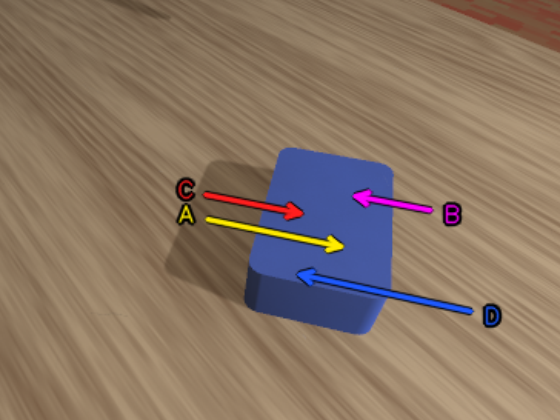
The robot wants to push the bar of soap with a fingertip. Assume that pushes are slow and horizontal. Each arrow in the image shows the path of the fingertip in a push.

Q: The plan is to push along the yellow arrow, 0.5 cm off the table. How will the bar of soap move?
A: It slides along with almost no turn.
